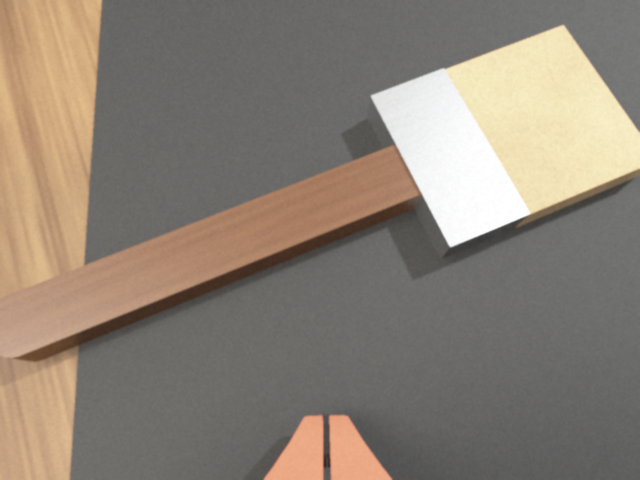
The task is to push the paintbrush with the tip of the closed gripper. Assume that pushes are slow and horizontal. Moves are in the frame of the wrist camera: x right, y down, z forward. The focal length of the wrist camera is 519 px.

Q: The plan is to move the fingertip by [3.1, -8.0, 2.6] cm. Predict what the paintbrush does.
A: It slides along with almost no turn.
